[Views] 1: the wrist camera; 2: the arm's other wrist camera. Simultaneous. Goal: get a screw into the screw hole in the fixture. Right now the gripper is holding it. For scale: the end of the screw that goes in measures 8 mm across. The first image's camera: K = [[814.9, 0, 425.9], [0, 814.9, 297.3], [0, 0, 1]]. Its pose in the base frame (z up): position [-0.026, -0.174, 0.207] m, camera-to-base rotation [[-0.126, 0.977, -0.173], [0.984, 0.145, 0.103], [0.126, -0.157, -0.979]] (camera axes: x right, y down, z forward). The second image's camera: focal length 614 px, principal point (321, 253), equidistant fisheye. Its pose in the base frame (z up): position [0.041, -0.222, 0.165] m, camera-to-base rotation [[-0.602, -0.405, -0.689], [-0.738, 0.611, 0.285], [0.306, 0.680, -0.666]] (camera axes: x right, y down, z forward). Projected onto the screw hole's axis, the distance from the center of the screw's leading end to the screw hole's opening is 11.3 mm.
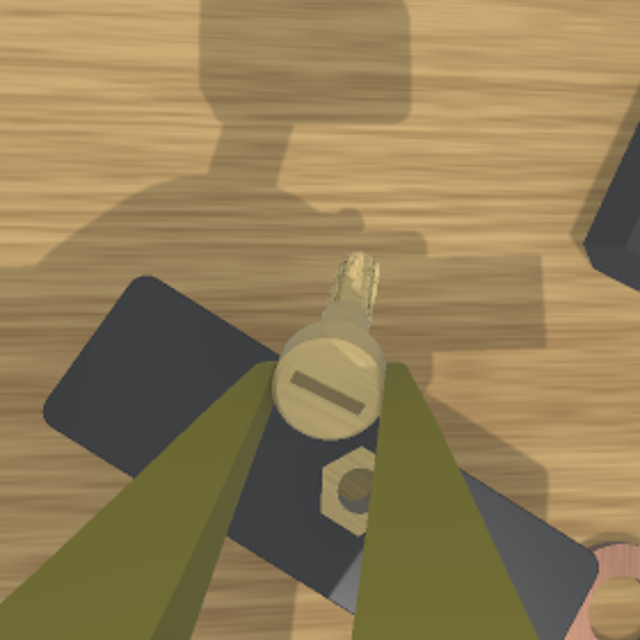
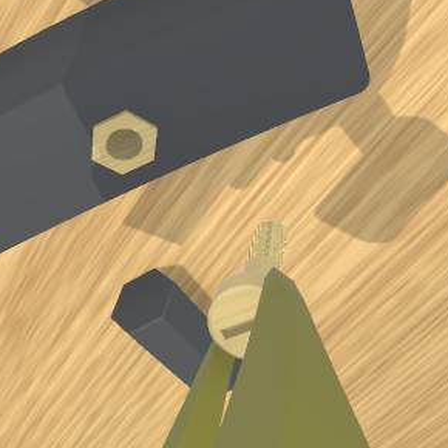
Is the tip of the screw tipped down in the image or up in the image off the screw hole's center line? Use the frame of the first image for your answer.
Up

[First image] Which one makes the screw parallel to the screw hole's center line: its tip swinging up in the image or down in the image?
Down

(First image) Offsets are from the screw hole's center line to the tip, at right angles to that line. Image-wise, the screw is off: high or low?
High

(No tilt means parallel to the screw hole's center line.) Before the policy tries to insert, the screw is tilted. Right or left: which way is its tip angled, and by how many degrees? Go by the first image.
Right, 7 degrees

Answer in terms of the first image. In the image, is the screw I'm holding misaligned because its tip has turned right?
Yes
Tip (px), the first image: (359, 270)
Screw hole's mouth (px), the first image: (360, 490)
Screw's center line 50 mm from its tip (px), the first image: (328, 389)
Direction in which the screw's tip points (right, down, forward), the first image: [0.00, -0.35, 0.94]
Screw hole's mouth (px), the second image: (124, 144)
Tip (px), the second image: (271, 233)
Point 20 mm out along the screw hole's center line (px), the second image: (130, 196)
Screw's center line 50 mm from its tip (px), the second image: (249, 323)
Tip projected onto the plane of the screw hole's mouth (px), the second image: (260, 206)
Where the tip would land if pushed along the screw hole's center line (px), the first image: (356, 281)

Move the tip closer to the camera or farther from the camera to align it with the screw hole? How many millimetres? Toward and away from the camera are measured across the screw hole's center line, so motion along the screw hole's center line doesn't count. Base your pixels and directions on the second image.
Closer, 30 mm

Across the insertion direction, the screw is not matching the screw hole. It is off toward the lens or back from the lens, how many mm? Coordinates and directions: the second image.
Back from the lens, 30 mm.
